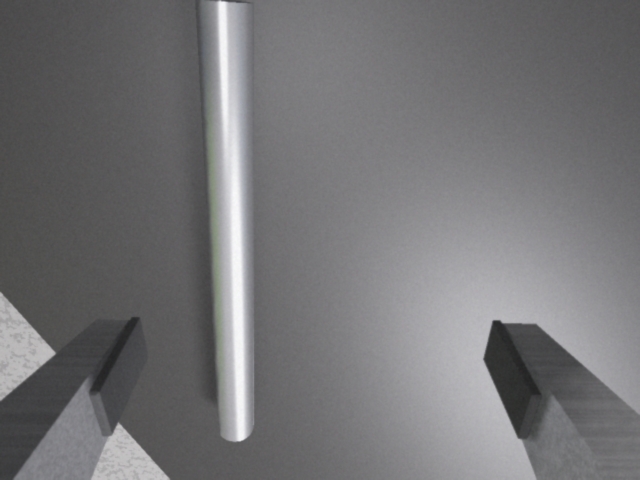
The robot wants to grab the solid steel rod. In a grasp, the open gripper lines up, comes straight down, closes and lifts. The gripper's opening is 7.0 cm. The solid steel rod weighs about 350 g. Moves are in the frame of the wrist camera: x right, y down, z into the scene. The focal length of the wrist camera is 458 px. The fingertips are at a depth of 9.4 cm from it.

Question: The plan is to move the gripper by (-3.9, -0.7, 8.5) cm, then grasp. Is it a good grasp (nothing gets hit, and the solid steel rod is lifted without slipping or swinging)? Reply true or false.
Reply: false

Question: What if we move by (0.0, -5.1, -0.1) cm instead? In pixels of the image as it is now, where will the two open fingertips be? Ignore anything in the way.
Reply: (145, 85) and (489, 89)

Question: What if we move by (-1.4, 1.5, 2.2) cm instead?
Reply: (122, 375) and (399, 378)

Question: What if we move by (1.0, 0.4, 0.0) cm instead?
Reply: (195, 356) and (537, 359)

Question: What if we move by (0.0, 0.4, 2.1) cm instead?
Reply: (177, 335) and (455, 337)

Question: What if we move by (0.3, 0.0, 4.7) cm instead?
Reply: (212, 304) and (440, 306)

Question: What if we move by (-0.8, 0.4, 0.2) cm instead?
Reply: (112, 353) and (447, 356)
